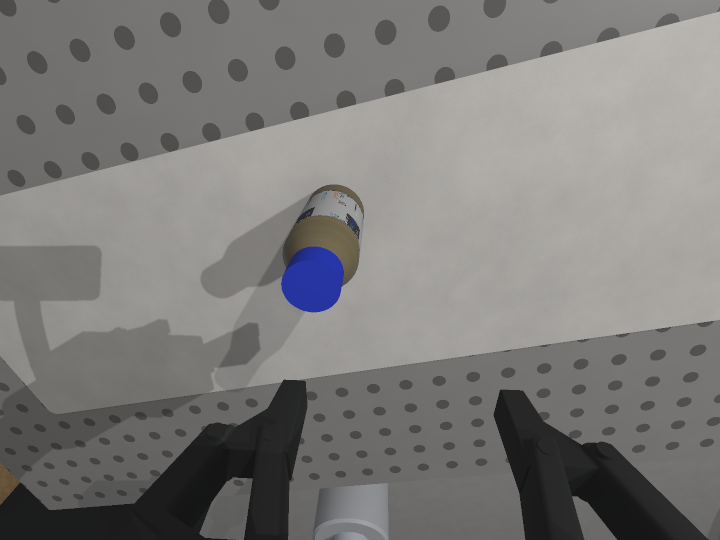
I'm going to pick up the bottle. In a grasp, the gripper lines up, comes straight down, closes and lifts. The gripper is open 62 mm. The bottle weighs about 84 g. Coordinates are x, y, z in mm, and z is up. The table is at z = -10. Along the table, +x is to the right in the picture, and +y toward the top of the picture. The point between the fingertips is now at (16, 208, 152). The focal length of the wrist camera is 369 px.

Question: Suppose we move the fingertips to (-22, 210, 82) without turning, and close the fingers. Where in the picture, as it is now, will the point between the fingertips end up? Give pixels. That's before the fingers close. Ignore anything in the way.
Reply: (317, 283)

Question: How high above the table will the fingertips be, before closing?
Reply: 92 mm

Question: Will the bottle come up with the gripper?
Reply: Yes

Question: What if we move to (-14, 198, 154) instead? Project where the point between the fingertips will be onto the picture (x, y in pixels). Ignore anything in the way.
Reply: (310, 421)

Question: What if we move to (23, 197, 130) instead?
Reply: (414, 377)

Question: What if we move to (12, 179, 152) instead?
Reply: (384, 455)

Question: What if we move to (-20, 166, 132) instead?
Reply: (309, 429)

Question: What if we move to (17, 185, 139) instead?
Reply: (397, 415)

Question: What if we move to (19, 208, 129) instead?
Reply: (405, 353)

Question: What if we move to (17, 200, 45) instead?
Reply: (393, 268)

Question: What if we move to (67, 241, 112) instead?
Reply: (536, 260)
